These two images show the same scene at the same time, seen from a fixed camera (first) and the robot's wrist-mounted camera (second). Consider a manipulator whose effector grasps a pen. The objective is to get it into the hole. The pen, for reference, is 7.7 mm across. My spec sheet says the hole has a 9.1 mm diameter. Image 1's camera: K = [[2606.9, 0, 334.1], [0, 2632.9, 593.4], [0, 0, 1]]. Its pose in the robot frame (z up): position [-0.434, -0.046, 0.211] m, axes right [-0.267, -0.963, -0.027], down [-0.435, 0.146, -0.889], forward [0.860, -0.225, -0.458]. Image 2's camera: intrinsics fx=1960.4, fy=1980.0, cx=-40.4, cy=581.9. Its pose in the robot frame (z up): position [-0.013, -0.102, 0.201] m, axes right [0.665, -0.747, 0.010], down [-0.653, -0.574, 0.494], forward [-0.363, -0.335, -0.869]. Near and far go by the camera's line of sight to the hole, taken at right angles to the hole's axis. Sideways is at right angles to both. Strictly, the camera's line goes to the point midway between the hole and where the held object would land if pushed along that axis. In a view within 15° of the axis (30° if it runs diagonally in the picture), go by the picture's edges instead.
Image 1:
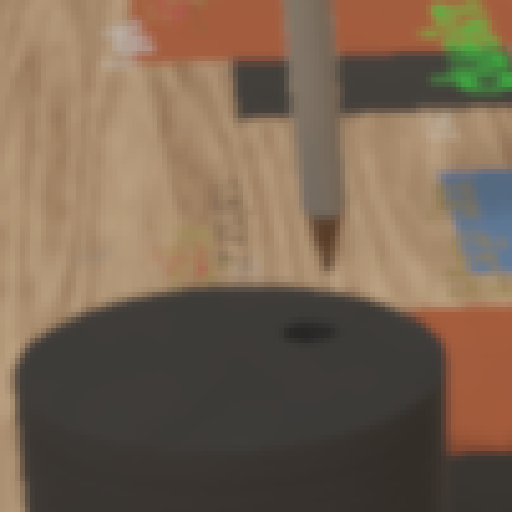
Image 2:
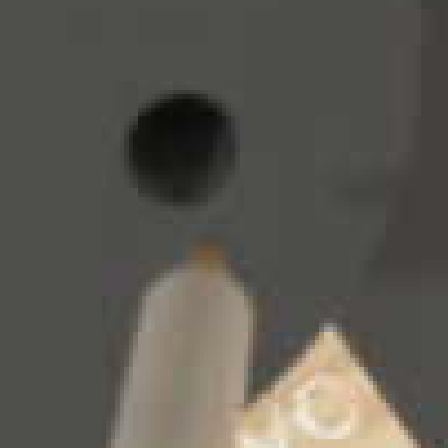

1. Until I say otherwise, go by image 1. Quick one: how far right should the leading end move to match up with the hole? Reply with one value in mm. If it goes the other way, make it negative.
-4

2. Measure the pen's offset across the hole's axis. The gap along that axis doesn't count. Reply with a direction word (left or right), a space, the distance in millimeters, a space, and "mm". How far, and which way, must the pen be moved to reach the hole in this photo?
left 4 mm

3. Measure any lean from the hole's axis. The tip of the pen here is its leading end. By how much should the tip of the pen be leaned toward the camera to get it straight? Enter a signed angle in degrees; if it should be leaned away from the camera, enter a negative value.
11°

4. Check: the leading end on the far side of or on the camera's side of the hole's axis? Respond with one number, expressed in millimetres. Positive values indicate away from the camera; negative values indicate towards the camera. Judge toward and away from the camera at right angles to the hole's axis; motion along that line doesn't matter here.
-1

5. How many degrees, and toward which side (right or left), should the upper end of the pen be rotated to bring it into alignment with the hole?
3° to the right

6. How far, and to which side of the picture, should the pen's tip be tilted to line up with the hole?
3° to the left

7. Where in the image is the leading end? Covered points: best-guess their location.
(329, 273)

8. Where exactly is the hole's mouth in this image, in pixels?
(308, 331)

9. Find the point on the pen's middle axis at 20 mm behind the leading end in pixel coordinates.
(320, 166)

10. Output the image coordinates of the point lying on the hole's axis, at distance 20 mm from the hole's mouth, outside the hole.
(304, 216)

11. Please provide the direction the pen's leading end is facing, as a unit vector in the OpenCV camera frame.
[0.07, 0.78, 0.62]

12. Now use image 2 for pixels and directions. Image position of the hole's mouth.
(183, 151)

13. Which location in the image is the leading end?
(208, 243)

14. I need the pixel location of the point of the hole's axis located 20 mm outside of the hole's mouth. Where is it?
(214, 238)

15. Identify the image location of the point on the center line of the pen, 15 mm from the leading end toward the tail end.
(194, 332)

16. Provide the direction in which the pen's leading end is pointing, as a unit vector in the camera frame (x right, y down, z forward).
[0.17, -0.54, 0.82]

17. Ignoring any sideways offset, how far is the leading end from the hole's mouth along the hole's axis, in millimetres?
10 mm

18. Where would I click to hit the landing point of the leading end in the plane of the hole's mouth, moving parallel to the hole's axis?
(192, 198)

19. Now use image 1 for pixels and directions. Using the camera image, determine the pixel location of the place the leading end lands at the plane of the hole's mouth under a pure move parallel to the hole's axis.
(330, 333)
